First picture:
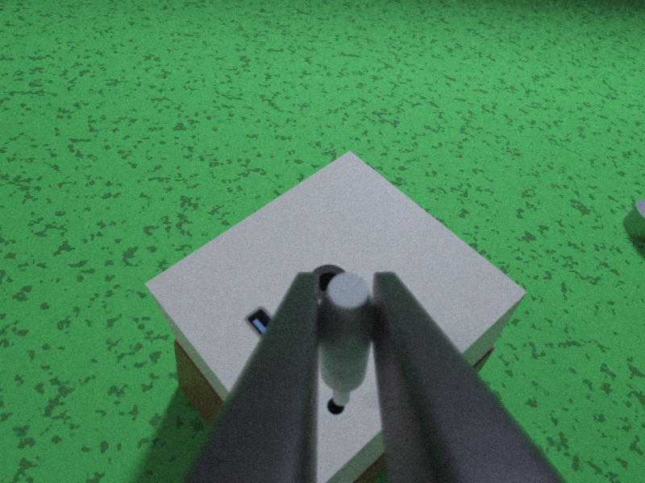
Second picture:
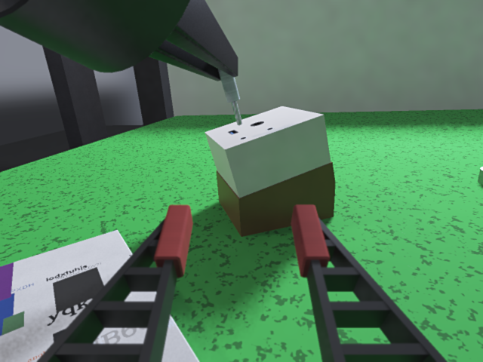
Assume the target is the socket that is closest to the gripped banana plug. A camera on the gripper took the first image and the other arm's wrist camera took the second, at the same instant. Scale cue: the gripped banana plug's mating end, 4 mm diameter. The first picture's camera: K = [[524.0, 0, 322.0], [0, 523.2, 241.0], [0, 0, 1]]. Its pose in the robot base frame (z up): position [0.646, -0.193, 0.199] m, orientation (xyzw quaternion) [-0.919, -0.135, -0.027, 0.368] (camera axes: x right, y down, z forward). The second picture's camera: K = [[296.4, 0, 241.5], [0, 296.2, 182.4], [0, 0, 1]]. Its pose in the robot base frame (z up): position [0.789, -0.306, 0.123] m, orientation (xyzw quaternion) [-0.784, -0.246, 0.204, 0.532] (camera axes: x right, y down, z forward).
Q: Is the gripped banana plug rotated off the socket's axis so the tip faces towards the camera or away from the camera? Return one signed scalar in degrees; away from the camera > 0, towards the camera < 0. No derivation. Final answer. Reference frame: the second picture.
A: 0.0
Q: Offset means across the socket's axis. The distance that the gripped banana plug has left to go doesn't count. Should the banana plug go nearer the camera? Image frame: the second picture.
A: No
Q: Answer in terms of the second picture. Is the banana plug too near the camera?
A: Yes
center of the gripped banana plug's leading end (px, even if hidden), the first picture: (341, 398)
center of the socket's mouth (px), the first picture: (335, 406)
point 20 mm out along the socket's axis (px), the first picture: (336, 377)
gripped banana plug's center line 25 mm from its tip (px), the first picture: (344, 356)
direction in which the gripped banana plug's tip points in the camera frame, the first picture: [0.01, 0.57, 0.82]
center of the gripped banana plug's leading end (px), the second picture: (240, 124)
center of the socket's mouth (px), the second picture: (243, 138)
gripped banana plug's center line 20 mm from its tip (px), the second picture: (232, 97)
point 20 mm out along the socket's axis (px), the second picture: (236, 112)
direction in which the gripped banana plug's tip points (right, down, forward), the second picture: [0.25, 0.88, 0.40]
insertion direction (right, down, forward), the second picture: [0.25, 0.88, 0.40]
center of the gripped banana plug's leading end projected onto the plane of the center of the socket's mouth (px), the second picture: (243, 138)
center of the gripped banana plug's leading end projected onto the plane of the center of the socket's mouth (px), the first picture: (340, 412)
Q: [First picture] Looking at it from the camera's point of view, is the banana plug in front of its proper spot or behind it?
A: front
